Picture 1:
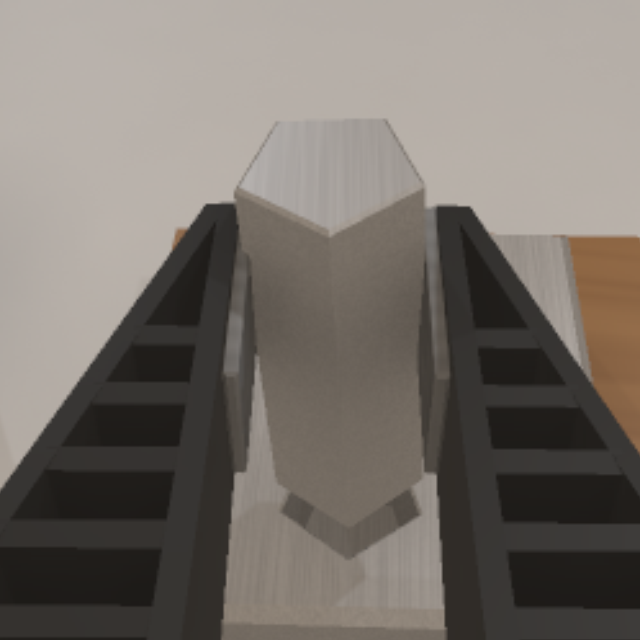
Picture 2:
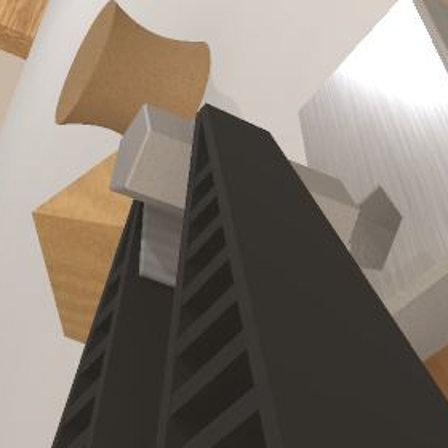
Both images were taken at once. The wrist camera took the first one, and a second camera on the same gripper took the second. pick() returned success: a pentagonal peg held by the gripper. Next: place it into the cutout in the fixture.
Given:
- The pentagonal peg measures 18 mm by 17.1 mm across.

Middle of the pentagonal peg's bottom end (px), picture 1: [349, 463]
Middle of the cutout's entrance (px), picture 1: [351, 492]
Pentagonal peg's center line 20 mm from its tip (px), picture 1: [342, 358]
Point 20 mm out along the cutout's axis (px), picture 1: [349, 398]
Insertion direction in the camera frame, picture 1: [0.01, 0.74, 0.67]
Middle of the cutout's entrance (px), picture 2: [370, 229]
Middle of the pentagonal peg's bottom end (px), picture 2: [333, 224]
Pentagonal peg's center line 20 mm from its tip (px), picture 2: [253, 195]
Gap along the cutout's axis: 11 mm
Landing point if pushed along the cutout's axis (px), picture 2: [373, 240]
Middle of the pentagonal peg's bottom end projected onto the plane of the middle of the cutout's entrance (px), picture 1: [350, 510]
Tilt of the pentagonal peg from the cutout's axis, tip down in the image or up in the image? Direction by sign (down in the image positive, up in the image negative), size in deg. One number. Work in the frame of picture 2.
-1
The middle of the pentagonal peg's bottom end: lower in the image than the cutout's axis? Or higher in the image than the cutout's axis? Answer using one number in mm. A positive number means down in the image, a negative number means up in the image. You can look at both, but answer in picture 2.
2
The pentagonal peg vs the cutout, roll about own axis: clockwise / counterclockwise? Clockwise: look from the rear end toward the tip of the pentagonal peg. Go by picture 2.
Counterclockwise
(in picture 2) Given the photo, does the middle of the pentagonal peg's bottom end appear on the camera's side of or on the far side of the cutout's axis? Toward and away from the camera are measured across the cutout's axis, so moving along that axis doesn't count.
Camera's side
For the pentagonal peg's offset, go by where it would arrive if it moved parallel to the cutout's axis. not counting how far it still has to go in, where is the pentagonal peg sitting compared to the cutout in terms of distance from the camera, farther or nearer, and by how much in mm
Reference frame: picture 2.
nearer, 2 mm
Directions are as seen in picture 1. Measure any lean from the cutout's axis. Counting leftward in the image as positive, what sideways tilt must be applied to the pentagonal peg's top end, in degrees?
-2°
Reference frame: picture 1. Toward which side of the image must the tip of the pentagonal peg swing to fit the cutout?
Left
